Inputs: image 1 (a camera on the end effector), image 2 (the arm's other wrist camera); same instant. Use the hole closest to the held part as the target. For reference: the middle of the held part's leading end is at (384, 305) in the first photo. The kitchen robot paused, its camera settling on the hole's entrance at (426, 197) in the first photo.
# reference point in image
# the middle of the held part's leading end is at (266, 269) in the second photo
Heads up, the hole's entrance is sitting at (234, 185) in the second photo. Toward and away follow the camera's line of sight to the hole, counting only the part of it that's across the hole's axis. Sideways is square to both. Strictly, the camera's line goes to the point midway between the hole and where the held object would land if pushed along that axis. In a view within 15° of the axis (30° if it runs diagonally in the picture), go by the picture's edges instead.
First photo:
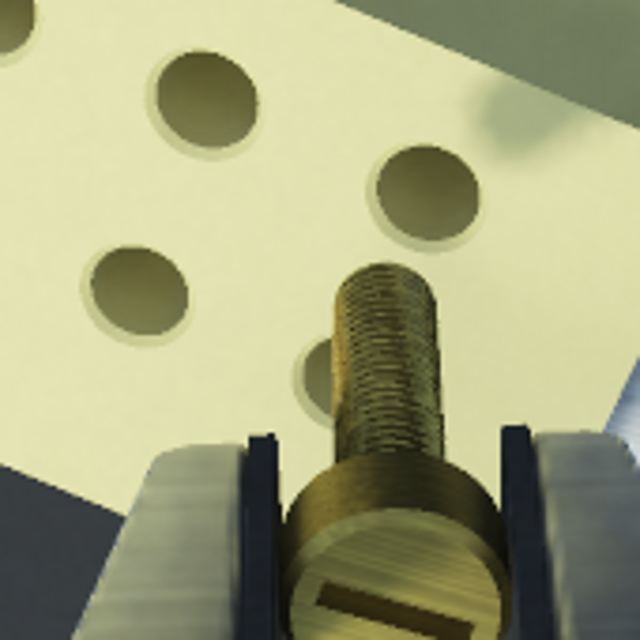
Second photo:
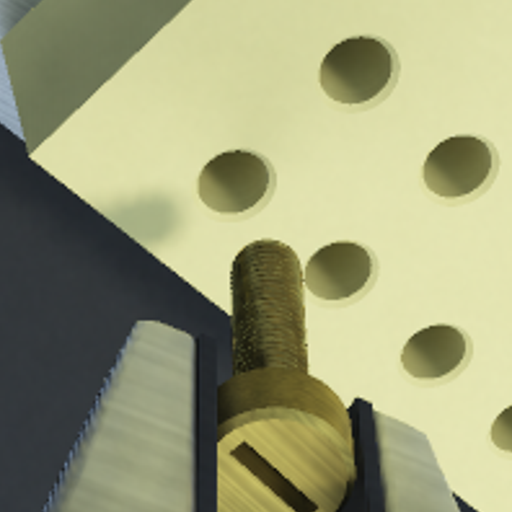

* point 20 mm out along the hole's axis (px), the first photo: (357, 360)
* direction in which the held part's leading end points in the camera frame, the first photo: [-0.02, -0.55, 0.83]
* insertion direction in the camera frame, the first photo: [0.21, -0.55, 0.81]
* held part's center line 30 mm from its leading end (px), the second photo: (274, 473)
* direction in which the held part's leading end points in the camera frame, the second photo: [-0.02, -0.55, 0.83]
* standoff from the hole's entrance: 13.5 mm
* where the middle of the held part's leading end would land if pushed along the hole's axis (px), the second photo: (233, 184)
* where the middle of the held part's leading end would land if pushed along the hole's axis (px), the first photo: (429, 199)

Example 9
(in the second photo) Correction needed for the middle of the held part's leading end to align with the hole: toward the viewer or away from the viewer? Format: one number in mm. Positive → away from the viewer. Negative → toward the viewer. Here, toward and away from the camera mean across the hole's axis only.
0.2

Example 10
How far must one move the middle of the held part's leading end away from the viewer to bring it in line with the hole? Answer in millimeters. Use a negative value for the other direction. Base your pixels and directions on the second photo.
0.2

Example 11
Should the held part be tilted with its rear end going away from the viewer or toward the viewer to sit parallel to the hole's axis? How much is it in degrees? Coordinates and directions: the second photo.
away, 9°

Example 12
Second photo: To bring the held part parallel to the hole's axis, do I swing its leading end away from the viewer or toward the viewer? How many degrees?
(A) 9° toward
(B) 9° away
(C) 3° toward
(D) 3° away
A

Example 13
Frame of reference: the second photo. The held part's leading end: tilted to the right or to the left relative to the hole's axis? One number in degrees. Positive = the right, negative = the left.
9

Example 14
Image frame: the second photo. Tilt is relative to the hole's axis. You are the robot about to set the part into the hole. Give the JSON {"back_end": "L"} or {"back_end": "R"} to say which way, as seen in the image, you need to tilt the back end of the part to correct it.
{"back_end": "R"}

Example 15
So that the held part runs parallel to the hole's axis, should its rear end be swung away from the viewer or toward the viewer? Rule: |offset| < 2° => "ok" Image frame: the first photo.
away

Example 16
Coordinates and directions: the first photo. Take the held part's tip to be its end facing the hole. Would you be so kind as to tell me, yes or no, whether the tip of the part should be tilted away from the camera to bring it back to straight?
No
